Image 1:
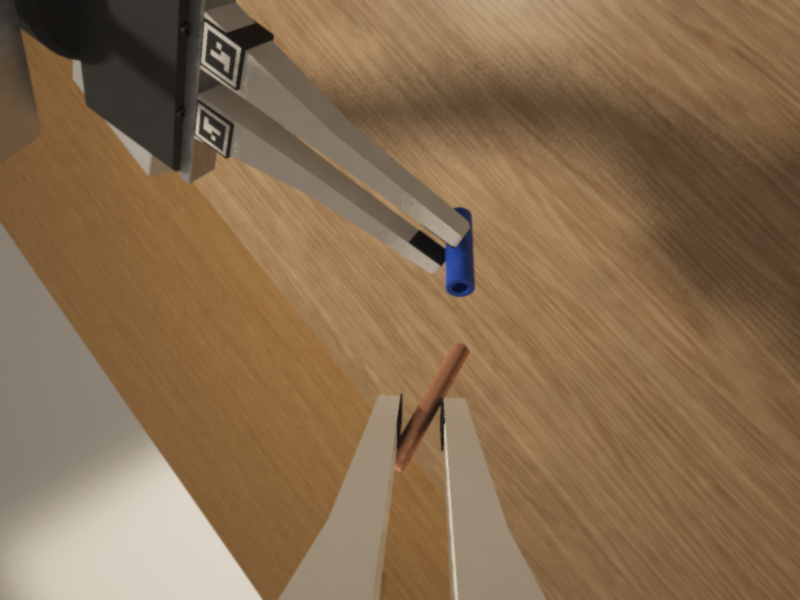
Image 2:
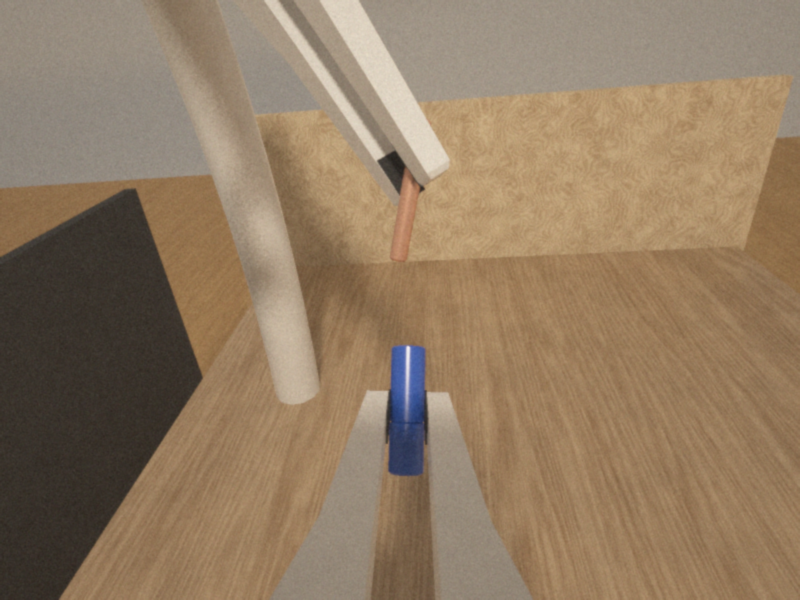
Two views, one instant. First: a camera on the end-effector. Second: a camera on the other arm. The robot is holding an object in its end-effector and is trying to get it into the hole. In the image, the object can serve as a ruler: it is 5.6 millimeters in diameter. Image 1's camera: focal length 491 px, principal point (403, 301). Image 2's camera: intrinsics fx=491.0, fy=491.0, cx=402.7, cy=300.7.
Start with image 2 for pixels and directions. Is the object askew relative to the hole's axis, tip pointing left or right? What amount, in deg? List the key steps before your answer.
Tip at (397, 260)
20 mm back along its center line: (409, 196)
If it were straight, that would be at (399, 201)
The difference has a component of 9.6 px right
At about 3.18 px/mm, that's 9.6 / 3.18 = 3.0 mm
Its back end leans asin(3.0 / 20) = 9° that way, so its tip points left
Answer: left, 9 degrees
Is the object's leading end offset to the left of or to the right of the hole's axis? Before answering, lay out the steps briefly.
Tip at (397, 260), hole at (408, 347)
Gap along the axis ≈ 27.0 mm
Pushed straight in, it lands at (395, 346)
Its miss has a component of 13.2 px left
Scale that way ≈ 3.27 px/mm
Offset = 13.2 / 3.27 = 4.0 mm
Answer: left
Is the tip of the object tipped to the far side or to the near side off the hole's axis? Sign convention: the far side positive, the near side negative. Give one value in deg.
+25
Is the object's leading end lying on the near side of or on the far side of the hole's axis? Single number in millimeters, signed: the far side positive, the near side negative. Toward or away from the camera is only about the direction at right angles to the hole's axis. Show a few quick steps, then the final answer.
Image 2: tip at (397, 260), hole at (408, 347)
Image 1: tip at (462, 347), hole at (460, 288)
Let g be the gap along the axis, d the offset away from image 2's camera, and s the offset to the right in image 2
s ≈ -4.0 mm
In image 2 it looks 27.0 mm out along the axis: 0.99 g - 0.11 d = 27.0
In image 1 it looks 0.2 mm across the axis (right is positive): 0.88 d - 0.47 s = 0.2
Solving: g = 27.1 mm, d = -1.9 mm
Answer: -1.9
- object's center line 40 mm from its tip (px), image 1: (399, 457)
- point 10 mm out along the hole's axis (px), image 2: (409, 315)
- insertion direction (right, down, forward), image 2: [-0.02, 0.98, -0.20]
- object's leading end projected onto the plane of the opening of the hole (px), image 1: (460, 280)
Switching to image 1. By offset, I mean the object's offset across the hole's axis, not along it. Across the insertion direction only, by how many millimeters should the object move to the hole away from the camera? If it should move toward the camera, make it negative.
+4.4 mm
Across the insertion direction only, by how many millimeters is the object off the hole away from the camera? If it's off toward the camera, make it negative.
-4.4 mm
